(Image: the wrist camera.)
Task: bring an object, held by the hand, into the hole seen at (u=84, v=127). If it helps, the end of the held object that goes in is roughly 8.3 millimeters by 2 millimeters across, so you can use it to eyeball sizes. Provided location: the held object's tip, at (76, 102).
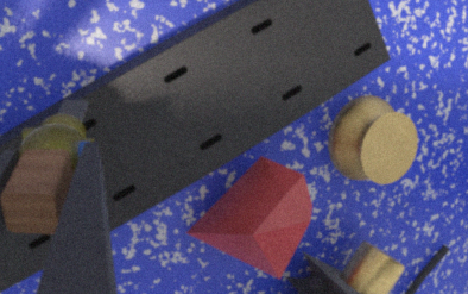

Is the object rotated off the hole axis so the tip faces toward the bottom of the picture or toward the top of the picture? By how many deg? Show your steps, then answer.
Tip at (76, 102)
50 mm back along its center line: (40, 187)
If it were straight, that would be at (83, 139)
The difference has a component of 49.0 px toward the bottom of the picture
At about 4.33 px/mm, that's 49.0 / 4.33 = 11.3 mm
Its rear end leans asin(11.3 / 50) = 13° that way, so its tip points toward the top of the picture
Answer: 13 deg up
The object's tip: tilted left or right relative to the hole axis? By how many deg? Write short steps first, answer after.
Tip at (76, 102)
50 mm back along its center line: (40, 187)
If it were straight, that would be at (83, 139)
The difference has a component of 45.7 px left
At about 4.47 px/mm, that's 45.7 / 4.47 = 10.2 mm
Its rear end leans asin(10.2 / 50) = 12° that way, so its tip points right
Answer: 12 deg right
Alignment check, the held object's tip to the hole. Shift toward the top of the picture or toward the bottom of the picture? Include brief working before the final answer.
Tip at (76, 102), hole at (84, 127)
Gap along the axis ≈ 5.3 mm
Pushed straight in, it lands at (75, 100)
Its miss has a component of 27.6 px toward the top of the picture
Scale that way ≈ 2.98 px/mm
Offset = 27.6 / 2.98 = 9.3 mm
Answer: down
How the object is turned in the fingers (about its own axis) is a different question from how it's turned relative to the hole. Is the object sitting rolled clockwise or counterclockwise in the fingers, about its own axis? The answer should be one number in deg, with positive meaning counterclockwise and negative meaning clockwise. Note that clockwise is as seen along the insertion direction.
-6
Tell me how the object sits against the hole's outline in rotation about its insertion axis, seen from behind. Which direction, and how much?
Clockwise, 26 degrees
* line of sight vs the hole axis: 12 deg
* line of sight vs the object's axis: 25 deg
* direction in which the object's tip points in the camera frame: [-0.01, -0.41, 0.91]
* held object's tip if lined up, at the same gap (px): (85, 130)
